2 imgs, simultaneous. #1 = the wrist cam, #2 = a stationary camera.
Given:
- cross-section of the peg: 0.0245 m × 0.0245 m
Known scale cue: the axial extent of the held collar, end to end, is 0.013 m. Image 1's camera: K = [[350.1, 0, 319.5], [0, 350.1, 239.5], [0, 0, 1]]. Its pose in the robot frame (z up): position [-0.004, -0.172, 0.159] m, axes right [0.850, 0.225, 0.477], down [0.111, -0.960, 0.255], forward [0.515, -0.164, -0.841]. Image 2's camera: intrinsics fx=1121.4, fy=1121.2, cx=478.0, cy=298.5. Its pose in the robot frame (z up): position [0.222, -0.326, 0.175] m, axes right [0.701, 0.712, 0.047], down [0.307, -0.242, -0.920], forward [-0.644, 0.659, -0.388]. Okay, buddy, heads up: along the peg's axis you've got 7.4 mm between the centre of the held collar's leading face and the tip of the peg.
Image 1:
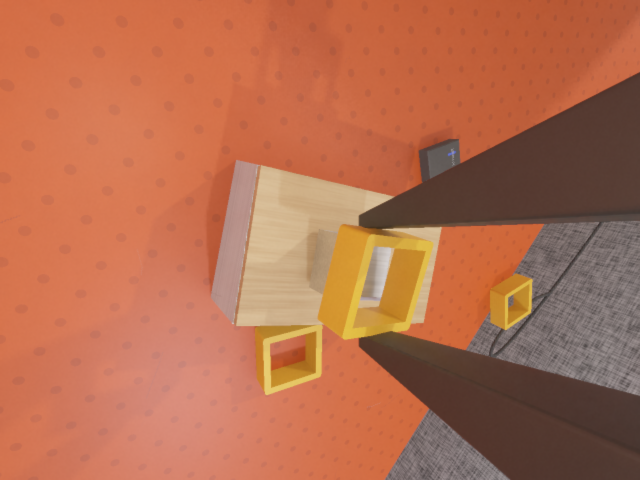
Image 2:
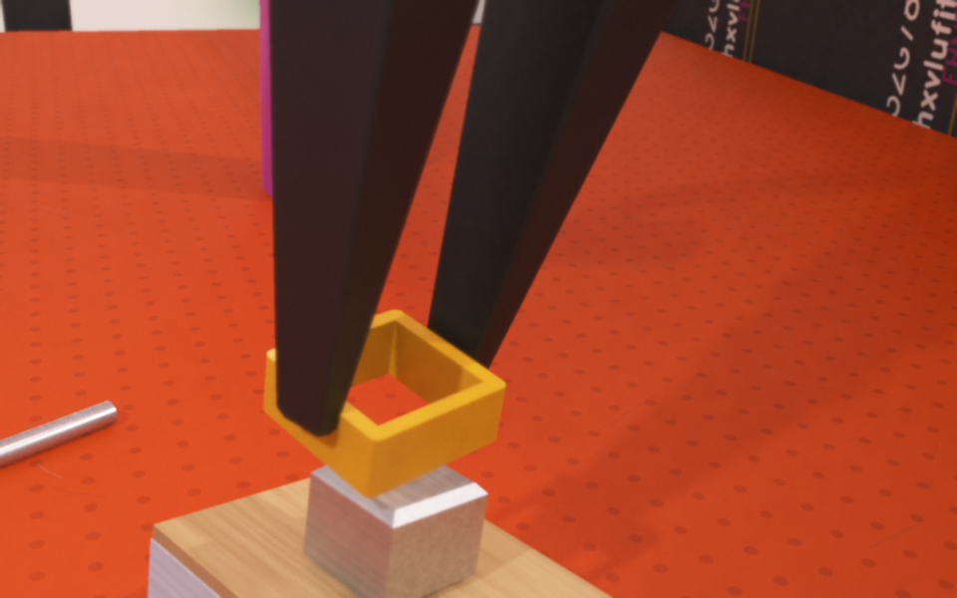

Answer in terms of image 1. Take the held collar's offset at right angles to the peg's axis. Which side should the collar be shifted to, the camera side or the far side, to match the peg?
The far side, 7.2 mm.
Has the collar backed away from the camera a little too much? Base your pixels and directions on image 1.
No
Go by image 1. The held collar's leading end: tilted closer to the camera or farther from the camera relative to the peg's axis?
closer
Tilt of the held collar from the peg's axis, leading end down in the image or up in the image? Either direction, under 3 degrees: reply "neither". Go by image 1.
up
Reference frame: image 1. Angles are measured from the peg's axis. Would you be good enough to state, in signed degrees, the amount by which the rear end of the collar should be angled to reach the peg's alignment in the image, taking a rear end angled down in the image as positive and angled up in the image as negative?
-5°
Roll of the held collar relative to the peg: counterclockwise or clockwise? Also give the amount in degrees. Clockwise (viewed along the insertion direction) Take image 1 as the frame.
1 degree counterclockwise
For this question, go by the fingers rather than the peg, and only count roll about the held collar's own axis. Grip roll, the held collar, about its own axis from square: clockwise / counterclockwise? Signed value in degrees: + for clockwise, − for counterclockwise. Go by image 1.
4
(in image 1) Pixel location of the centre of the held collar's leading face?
[363, 273]
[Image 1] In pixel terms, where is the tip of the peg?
[366, 270]
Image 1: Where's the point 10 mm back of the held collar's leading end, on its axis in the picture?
[384, 284]
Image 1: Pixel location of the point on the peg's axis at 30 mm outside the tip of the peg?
[426, 291]
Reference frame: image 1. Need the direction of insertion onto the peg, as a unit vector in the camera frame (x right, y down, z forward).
[-0.50, -0.14, 0.85]
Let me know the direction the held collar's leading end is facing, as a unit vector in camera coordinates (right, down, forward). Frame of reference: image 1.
[-0.59, -0.27, 0.76]
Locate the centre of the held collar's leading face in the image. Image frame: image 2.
[380, 425]
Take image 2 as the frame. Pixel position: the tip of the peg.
[400, 473]
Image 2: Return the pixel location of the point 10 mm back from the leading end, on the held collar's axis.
[385, 382]
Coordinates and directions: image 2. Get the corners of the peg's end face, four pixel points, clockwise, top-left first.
[326, 465], [405, 441], [474, 482], [395, 510]
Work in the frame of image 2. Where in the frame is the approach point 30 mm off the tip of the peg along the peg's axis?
[418, 329]
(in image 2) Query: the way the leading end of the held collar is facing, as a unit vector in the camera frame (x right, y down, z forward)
[-0.15, 0.87, 0.48]
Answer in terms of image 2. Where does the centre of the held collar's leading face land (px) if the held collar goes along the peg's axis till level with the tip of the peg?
[376, 458]
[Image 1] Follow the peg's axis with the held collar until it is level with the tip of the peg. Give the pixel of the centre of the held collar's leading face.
[351, 269]
